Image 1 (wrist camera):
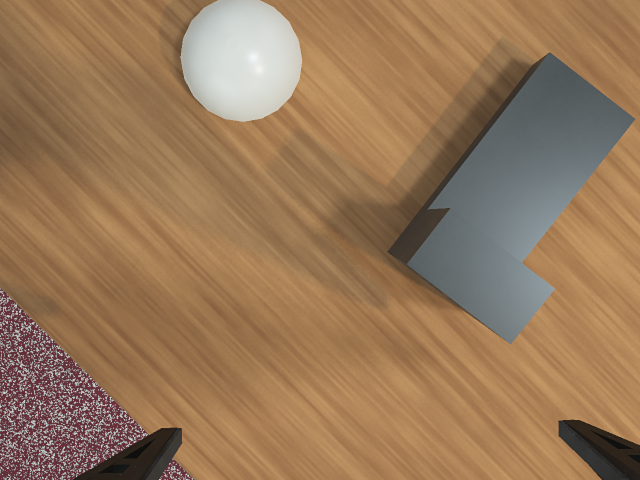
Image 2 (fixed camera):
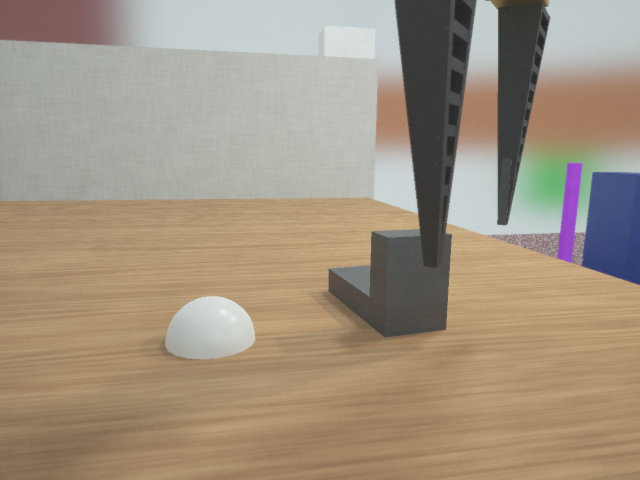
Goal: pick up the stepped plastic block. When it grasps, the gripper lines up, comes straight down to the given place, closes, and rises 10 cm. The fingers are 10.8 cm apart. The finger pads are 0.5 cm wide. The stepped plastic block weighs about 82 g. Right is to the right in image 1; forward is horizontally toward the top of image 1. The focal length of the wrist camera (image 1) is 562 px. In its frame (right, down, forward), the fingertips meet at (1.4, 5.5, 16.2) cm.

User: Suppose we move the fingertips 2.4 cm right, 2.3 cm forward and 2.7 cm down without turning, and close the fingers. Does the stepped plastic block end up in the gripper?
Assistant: No

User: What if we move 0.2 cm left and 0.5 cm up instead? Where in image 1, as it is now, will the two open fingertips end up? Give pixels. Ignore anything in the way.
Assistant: (170, 442) and (558, 435)

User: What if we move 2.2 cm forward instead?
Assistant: (181, 359) and (559, 350)

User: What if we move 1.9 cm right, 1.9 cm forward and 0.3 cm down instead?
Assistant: (248, 368) and (619, 360)
